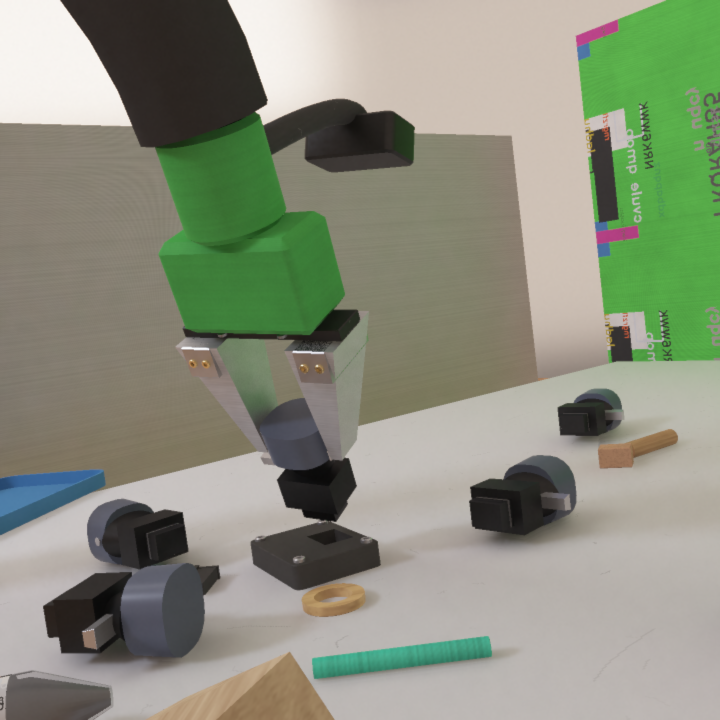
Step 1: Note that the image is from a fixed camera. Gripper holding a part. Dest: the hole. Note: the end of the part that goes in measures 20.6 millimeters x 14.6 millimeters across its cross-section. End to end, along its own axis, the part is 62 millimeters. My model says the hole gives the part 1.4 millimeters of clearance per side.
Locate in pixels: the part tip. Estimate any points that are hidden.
[326, 511]
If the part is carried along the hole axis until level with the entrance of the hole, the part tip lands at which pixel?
[329, 536]
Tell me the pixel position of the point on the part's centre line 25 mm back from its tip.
[315, 475]
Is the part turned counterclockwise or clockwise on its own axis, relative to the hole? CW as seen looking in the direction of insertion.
counterclockwise
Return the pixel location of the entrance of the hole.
[329, 536]
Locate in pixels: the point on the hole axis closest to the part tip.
[326, 511]
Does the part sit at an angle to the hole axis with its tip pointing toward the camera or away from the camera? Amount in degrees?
away, 23.3°
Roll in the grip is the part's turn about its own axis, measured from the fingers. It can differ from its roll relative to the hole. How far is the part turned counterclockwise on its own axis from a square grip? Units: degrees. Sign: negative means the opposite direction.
0.0
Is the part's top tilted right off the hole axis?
no
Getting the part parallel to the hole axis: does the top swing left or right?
right
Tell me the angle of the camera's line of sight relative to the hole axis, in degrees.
73.8°
